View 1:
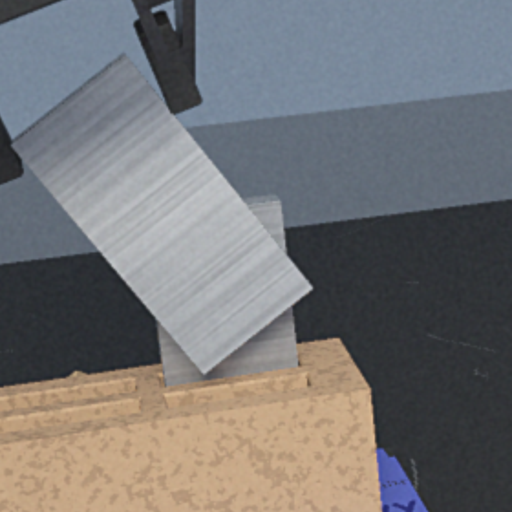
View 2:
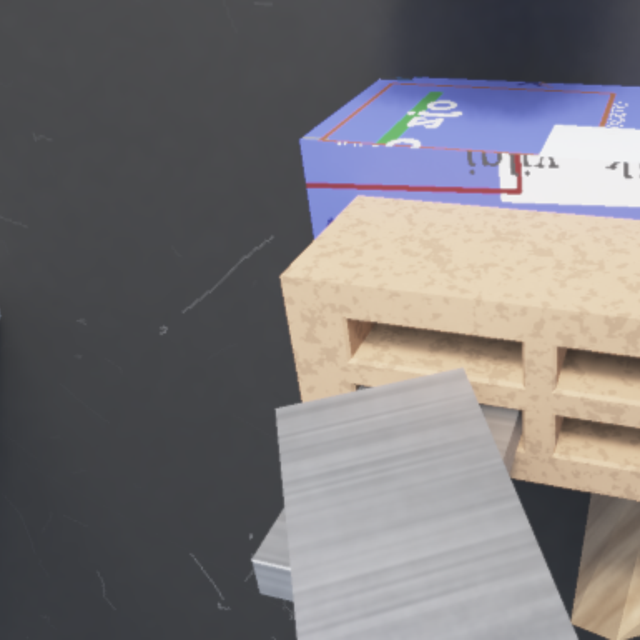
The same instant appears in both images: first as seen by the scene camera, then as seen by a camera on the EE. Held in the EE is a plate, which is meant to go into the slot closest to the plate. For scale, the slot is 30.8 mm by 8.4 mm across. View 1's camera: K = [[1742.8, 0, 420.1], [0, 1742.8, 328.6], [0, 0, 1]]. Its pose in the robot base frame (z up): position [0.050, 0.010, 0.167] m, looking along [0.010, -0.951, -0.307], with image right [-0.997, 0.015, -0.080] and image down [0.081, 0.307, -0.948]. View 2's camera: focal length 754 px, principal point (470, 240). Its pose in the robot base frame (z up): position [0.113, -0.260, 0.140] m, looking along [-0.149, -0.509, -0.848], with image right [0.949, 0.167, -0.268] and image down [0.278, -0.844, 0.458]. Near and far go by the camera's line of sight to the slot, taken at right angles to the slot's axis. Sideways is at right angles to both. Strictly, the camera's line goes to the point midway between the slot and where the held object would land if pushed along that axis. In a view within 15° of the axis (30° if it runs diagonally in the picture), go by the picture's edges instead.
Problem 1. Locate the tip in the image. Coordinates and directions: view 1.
(257, 328)

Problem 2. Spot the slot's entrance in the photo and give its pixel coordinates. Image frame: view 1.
(238, 389)

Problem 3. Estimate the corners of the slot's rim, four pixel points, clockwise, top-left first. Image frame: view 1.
(165, 394), (306, 373), (312, 385), (168, 407)

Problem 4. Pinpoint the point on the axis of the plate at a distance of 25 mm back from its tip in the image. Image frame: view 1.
(183, 238)

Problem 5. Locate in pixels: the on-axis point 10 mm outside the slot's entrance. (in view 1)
(233, 345)

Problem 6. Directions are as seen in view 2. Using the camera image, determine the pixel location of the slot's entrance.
(432, 352)

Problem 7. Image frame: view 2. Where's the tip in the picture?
(374, 403)

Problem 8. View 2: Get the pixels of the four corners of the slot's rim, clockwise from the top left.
(345, 320), (521, 344), (521, 385), (350, 360)

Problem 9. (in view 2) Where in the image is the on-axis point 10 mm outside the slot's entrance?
(412, 390)

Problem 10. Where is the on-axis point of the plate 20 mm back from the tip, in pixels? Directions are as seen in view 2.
(399, 503)

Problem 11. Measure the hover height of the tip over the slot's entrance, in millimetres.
12.5

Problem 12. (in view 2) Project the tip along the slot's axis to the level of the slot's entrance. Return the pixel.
(401, 356)

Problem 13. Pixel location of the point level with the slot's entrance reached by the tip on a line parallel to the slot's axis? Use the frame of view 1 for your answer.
(263, 383)

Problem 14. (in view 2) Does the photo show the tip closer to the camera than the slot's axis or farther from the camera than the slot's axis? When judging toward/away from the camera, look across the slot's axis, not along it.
Farther

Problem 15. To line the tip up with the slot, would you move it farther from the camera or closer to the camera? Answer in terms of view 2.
Closer

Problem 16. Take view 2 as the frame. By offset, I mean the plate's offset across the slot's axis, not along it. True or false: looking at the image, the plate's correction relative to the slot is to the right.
True

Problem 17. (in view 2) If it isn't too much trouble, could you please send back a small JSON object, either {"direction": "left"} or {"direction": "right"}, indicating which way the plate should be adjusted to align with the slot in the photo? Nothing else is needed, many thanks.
{"direction": "right"}

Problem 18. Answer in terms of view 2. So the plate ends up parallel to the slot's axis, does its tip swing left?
No

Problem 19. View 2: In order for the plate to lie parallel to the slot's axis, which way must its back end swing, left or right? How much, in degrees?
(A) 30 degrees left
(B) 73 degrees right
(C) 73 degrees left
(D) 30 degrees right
A

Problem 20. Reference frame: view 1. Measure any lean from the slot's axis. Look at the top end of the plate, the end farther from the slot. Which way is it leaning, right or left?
Left

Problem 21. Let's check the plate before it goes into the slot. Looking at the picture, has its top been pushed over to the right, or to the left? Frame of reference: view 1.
Left
